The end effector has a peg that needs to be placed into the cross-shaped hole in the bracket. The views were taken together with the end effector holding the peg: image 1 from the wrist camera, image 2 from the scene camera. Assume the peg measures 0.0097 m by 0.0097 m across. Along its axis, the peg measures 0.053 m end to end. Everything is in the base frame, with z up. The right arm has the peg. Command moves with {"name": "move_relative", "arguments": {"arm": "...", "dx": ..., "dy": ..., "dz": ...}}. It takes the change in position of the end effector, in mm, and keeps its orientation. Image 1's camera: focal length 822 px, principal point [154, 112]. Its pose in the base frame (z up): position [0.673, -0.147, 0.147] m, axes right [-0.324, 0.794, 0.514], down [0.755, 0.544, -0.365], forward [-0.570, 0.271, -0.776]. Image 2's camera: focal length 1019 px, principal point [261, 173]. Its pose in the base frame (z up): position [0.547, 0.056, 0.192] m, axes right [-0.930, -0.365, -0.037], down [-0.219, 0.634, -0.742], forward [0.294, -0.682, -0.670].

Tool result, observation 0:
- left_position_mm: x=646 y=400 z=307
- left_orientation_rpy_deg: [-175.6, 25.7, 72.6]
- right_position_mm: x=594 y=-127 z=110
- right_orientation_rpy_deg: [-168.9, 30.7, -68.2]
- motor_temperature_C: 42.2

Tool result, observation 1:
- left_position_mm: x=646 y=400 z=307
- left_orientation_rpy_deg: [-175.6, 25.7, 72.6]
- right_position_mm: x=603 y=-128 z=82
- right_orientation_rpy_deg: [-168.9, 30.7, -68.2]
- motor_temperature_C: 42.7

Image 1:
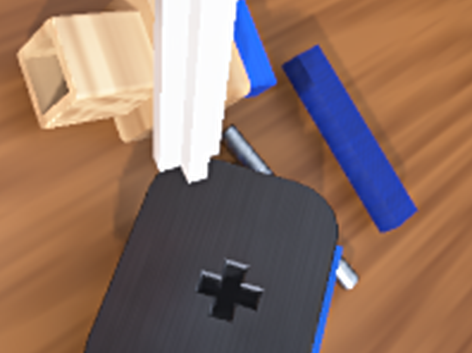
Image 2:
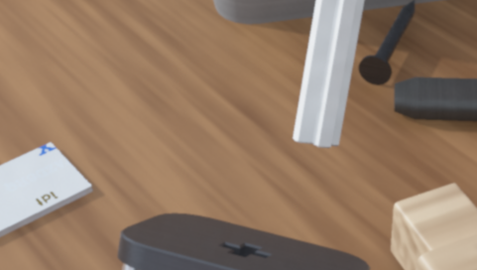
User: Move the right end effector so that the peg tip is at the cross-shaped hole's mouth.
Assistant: {"name": "move_relative", "arguments": {"arm": "right", "dx": 8, "dy": 23, "dz": -14}}
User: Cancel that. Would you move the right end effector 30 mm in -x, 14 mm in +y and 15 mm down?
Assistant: {"name": "move_relative", "arguments": {"arm": "right", "dx": -30, "dy": 14, "dz": -15}}
